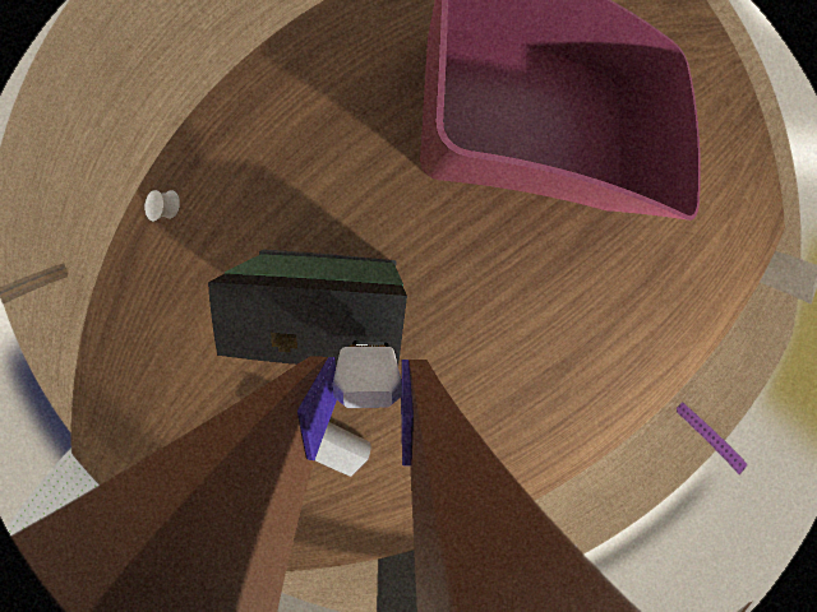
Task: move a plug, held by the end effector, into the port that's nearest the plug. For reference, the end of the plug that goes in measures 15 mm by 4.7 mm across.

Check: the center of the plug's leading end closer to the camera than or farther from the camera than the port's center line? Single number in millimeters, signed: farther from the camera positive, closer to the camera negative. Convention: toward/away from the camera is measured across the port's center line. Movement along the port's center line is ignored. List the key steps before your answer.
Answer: Tip at (367, 350), port at (370, 347)
Gap along the axis ≈ 6.4 mm
Pushed straight in, it lands at (367, 343)
Its miss has a component of 4.1 px closer to the camera
Scale that way ≈ 2.08 px/mm
Offset = 4.1 / 2.08 = 2.0 mm
So: -2.0
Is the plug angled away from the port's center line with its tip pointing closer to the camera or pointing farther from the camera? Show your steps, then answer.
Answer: If it were straight, the plug would be seen about 28° from end-on
It's seen about 21° from end-on
Its rear end leans 28 - 21 = 7° closer to the camera, so its tip points farther from the camera
So: Farther
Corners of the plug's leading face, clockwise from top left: (348, 344), (385, 344), (385, 355), (348, 355)
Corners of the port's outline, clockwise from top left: (352, 340), (389, 342), (388, 353), (351, 351)
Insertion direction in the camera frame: [-0.13, -0.33, 0.93]
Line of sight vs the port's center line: 27°
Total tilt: 7°
